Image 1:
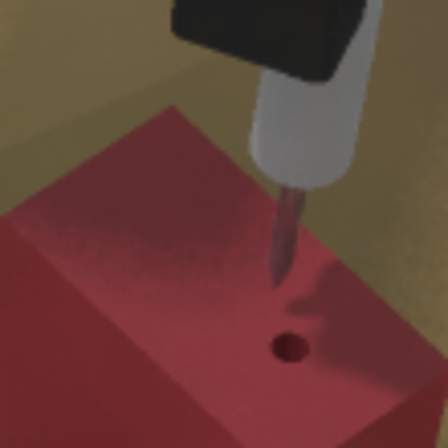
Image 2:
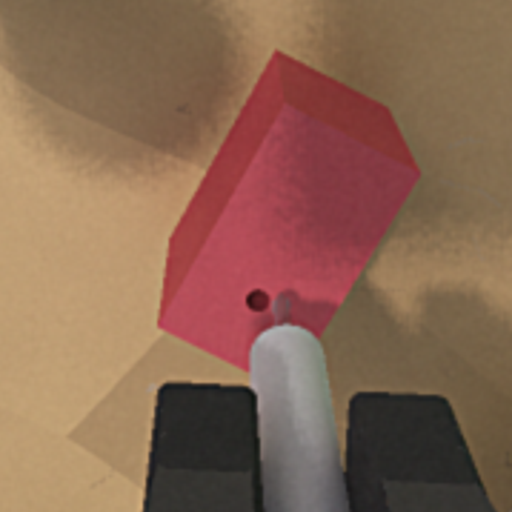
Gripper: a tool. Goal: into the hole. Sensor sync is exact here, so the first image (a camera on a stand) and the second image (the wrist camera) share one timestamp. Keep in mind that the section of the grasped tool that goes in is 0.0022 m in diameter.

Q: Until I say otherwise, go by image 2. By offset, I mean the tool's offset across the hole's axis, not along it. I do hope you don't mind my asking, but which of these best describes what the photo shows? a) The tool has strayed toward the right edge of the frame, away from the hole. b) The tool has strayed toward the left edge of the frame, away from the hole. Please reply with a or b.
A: a
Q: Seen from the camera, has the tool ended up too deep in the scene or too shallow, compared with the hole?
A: Too shallow
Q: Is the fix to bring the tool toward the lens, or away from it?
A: Away from the lens, 2.6 mm.
